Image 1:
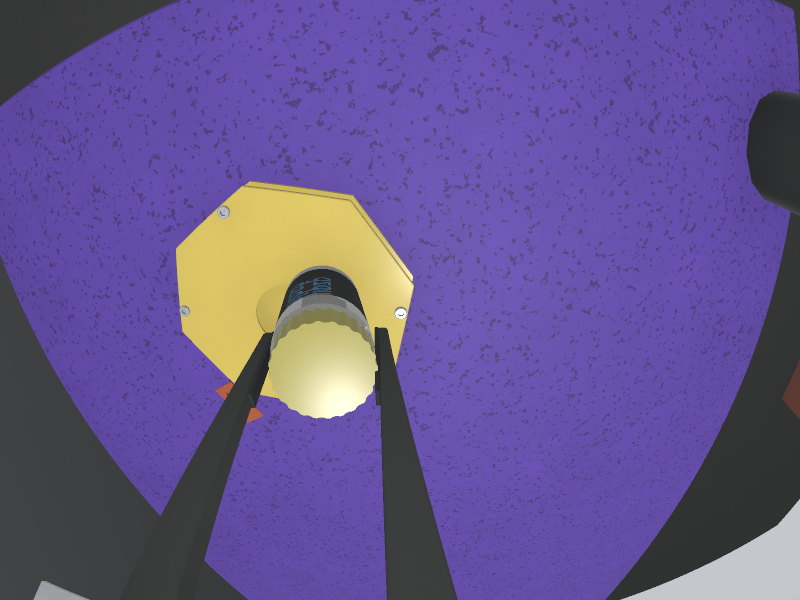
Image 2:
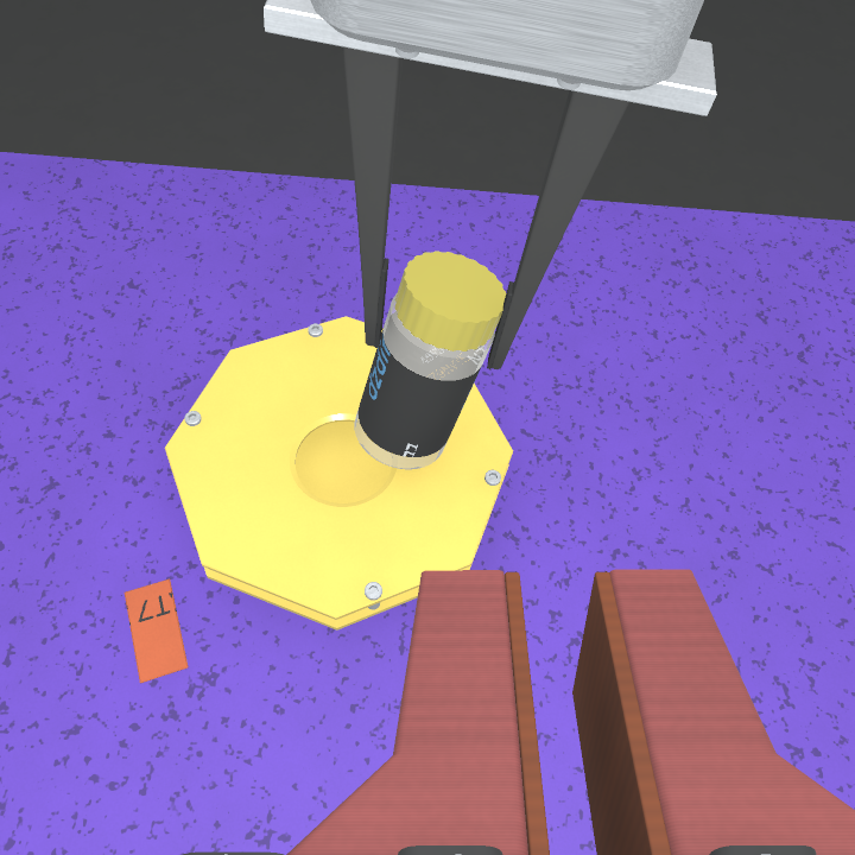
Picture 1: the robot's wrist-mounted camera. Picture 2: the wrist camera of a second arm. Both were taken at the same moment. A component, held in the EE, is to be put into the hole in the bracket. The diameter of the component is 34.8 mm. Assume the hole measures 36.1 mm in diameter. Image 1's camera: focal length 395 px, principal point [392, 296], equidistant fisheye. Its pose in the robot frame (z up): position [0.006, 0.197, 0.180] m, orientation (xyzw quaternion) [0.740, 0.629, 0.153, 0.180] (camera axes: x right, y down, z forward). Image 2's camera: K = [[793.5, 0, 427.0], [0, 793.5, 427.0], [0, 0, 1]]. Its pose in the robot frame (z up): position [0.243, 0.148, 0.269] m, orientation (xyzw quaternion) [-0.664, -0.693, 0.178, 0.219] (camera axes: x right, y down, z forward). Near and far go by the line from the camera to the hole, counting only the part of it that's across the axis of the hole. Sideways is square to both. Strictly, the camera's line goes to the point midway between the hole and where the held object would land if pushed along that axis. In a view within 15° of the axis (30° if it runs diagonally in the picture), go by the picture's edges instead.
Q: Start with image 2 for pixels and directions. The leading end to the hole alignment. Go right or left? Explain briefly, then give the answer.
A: Leading end at [398, 435], hole at [343, 458]
Gap along the axis ≈ 4.0 mm
Pushed straight in, it lands at [398, 440]
Its miss has a component of 54.4 px right
Scale that way ≈ 2.67 px/mm
Offset = 54.4 / 2.67 = 20.4 mm
Answer: left

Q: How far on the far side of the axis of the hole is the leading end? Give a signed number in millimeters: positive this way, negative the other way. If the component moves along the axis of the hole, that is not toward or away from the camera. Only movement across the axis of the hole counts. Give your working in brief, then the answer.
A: Image 2: leading end at [398, 435], hole at [343, 458]
Image 1: leading end at [321, 300], hole at [289, 318]
Let g be the gap along the axis, d the offset away from image 2's camera, and s the offset to the right in image 2
s ≈ 20.4 mm
In image 2 it looks 7.7 mm out along the axis: 0.5 g + 0.86 d - 0.06 s = 7.7
In image 1 it looks -13.7 mm out along the axis: 0.55 g - 0.64 d - 0.53 s = -13.7
Solving: g = 4.1 mm, d = 8.0 mm
Answer: 8.0

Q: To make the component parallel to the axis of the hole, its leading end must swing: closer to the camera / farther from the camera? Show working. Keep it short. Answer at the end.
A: Leading end at [398, 435]
50 mm back along its center line: [435, 339]
If it were straight, that would be at [404, 353]
The difference has a component of 17.1 px farther from the camera
At about 2.43 px/mm, that's 17.1 / 2.43 = 7.0 mm
Its rear end leans asin(7.0 / 50) = 8° that way, so its leading end points closer to the camera
Answer: farther

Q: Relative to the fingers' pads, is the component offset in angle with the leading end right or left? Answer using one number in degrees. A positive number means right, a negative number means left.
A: -8
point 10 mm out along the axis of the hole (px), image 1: [285, 328]
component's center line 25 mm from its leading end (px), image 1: [322, 318]
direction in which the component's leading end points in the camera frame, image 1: [-0.17, -0.28, 0.94]
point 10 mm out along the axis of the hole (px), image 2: [343, 444]
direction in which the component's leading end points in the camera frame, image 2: [-0.27, 0.64, 0.72]
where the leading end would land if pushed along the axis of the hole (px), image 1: [323, 296]
